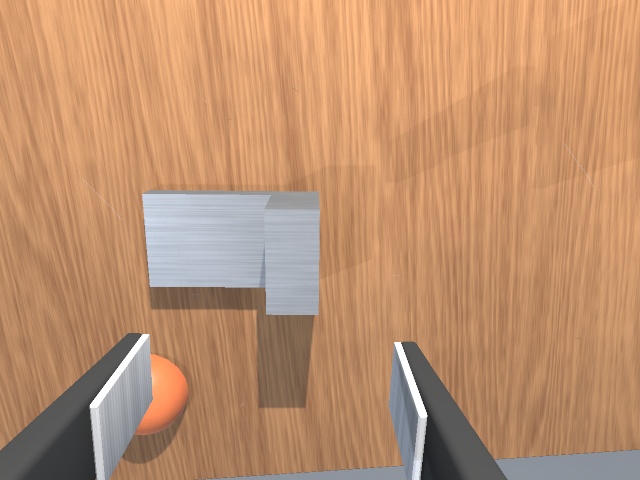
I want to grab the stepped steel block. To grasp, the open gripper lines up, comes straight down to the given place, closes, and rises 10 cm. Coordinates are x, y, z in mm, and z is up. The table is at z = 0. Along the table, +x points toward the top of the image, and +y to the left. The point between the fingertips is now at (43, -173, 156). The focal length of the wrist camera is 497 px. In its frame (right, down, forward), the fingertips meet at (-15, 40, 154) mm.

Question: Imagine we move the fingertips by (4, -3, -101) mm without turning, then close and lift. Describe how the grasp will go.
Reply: The fingers miss it, and close on air.
